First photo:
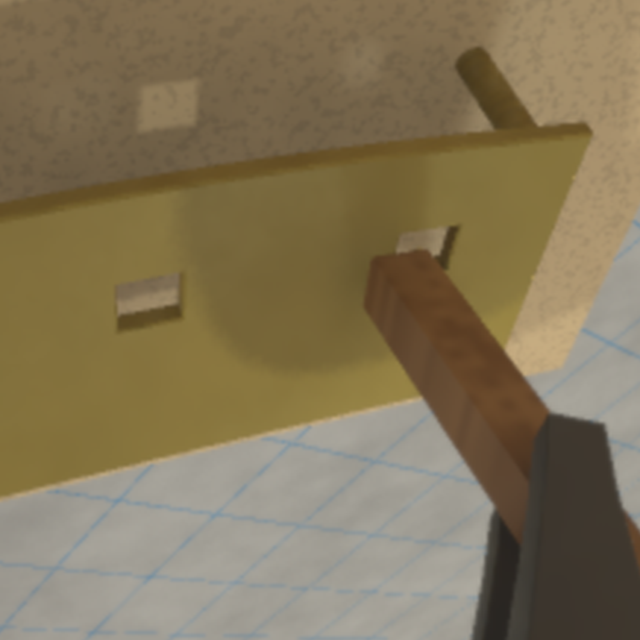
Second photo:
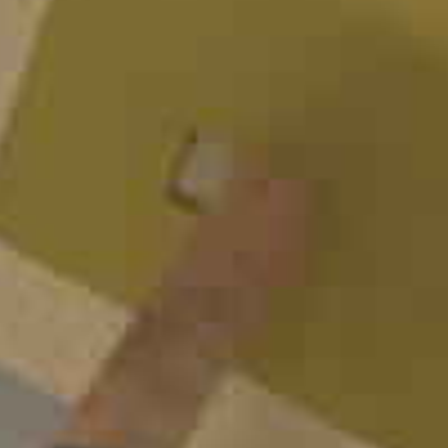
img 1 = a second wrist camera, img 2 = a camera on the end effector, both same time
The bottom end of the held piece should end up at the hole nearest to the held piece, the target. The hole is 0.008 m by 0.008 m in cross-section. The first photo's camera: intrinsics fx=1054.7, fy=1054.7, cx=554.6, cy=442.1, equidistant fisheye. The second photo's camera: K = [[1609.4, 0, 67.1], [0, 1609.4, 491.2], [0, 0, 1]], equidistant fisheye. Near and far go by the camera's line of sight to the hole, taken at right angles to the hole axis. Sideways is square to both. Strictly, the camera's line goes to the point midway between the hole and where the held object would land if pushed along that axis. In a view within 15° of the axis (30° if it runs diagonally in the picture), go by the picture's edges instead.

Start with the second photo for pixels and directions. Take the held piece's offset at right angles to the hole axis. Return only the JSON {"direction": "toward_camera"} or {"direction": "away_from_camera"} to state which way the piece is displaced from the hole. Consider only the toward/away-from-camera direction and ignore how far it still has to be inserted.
{"direction": "toward_camera"}

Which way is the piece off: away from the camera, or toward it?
toward

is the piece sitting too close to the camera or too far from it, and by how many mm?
too close to the camera, 2.7 mm

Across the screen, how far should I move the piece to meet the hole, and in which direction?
4.0 mm to the left

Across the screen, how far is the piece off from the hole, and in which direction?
4.0 mm to the right

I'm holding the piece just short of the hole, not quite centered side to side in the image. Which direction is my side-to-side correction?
Leftward.

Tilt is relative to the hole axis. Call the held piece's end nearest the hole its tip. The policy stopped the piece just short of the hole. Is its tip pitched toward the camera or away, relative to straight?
Its tip is pitched toward the camera.

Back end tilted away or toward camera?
away
